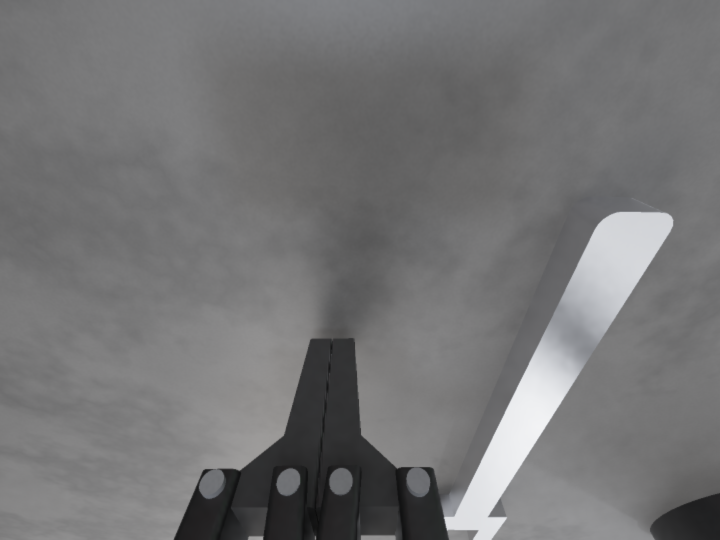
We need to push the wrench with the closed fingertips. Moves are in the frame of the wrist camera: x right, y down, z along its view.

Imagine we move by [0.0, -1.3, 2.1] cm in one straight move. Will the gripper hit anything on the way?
Yes

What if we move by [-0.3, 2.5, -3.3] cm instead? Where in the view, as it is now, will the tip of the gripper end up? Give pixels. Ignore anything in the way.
[305, 509]

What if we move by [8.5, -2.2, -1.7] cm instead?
[639, 290]

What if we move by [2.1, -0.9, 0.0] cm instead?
[398, 328]
